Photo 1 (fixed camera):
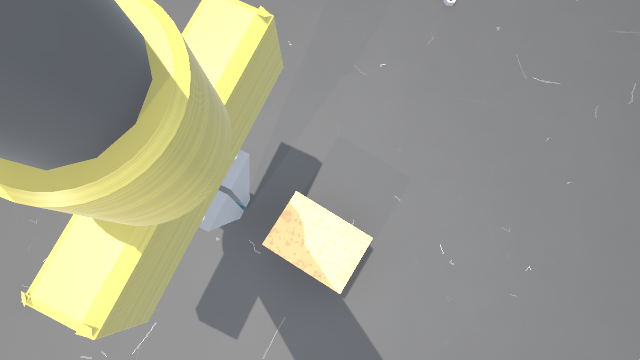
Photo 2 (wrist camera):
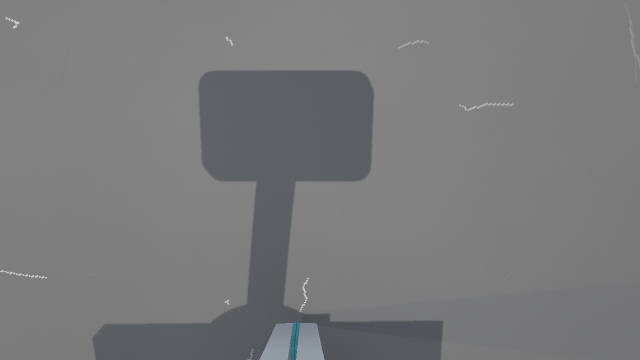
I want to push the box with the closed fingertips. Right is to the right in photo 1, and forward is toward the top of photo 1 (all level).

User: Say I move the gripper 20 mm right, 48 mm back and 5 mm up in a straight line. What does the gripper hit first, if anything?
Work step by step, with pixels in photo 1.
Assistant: Path of the gripper's tip: [242, 207] to [265, 271]
Height above the table: 7 mm to 12 mm
After 35 mm, a finger hits the box at [262, 244].
Answer: The box
